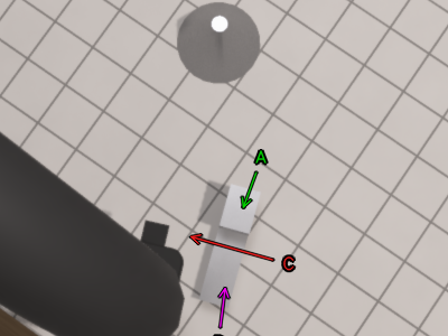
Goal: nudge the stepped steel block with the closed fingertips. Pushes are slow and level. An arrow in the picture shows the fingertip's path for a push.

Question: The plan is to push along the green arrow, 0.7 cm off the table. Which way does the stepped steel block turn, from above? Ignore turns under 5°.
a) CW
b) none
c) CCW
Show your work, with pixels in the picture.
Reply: The push goes from [256, 172] to [243, 207].
In the picture, it goes mostly down.
The center of mass is at [233, 233].
The push's line passes through the center of mass.
Pushing down, through the center of mass, slides it with almost no turn.
Answer: b
